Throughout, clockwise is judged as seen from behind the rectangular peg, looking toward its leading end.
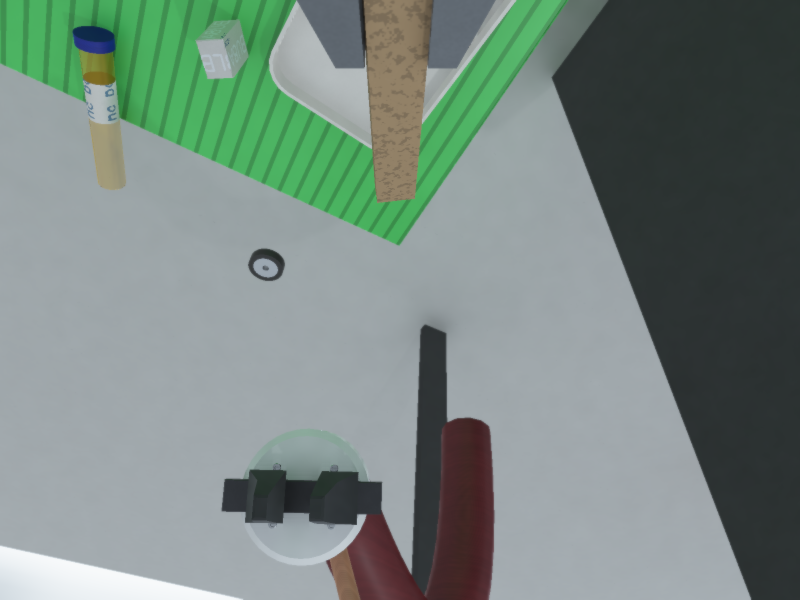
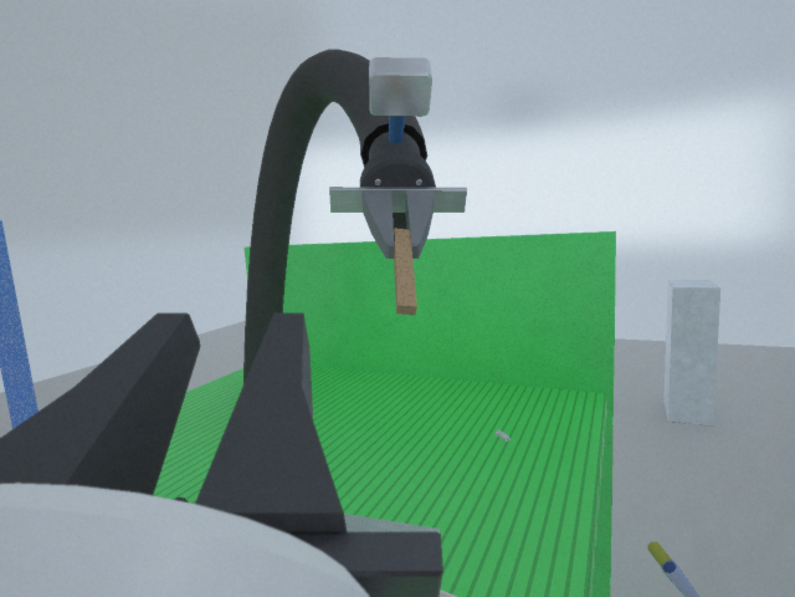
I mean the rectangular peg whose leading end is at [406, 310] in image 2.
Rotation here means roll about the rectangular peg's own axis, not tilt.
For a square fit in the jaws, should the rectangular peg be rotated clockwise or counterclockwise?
Clockwise
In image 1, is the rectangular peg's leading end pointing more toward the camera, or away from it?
Away
